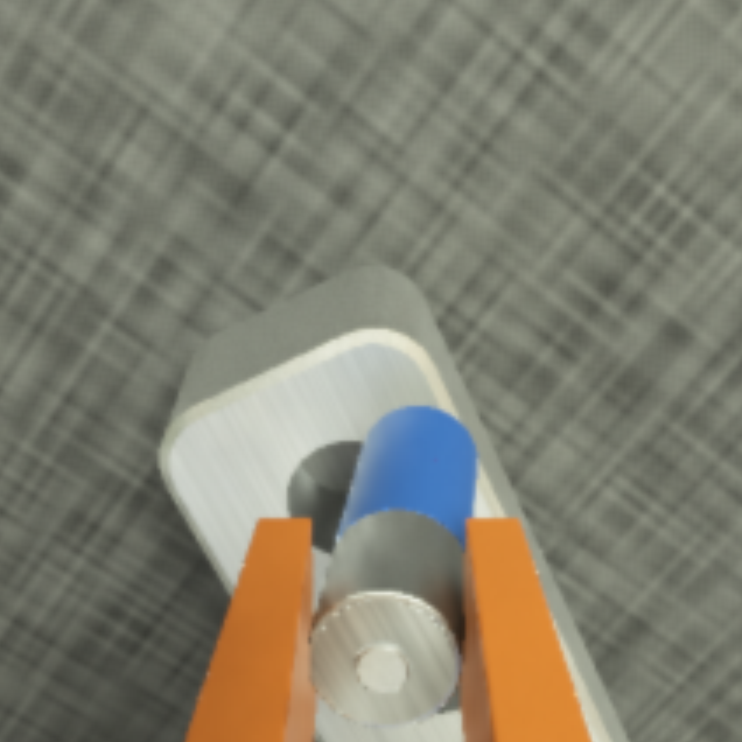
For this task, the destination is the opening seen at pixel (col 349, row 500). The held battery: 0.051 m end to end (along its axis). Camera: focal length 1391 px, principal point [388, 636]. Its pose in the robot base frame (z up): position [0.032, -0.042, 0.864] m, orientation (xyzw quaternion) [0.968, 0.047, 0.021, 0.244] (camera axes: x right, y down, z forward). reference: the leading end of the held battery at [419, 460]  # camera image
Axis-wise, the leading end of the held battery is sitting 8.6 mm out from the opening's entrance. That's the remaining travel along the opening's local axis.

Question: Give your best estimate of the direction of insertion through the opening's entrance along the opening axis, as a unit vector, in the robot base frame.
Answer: [0.00, 0.00, -1.00]
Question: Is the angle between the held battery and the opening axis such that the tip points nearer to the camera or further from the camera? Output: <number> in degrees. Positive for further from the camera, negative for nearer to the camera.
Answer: 0
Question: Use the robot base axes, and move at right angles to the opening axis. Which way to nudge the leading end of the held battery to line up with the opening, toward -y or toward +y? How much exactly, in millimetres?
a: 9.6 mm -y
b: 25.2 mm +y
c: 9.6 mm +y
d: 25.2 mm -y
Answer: a
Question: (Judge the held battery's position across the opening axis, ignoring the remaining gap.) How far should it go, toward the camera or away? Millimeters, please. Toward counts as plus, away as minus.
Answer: -8.5 mm
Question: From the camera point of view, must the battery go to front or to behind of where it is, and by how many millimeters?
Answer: To behind, 8.5 mm
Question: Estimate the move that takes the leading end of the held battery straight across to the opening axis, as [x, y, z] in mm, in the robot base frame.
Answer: [-7.7, -9.6, 0.0]
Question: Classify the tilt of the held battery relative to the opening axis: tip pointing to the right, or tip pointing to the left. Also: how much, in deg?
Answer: 6° right
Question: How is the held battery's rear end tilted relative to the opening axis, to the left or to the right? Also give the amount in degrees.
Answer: 6° left
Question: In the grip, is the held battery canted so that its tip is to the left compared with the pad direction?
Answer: no
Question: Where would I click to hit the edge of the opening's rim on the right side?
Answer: [412, 497]
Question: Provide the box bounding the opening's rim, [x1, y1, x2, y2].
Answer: [286, 441, 412, 557]
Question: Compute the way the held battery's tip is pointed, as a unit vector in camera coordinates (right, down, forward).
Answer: [0.08, -0.48, 0.87]
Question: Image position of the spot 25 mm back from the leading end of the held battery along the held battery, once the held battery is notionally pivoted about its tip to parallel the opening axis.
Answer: [428, 546]
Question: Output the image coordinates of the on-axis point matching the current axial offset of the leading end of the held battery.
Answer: [348, 527]
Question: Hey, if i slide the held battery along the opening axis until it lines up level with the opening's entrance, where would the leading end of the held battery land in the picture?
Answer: [416, 435]
